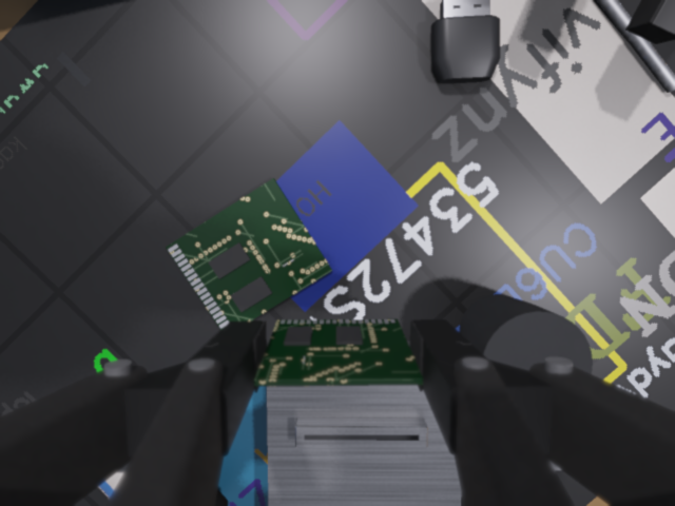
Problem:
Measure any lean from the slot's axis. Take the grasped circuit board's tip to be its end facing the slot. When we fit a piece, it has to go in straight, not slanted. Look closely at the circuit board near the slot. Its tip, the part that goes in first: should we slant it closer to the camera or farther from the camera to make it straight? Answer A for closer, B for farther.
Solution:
B
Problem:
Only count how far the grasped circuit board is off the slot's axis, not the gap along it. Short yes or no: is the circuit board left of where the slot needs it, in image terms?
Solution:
Yes
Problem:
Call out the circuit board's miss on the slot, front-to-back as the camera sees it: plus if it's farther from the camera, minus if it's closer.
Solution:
-41 mm
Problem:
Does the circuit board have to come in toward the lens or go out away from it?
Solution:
out
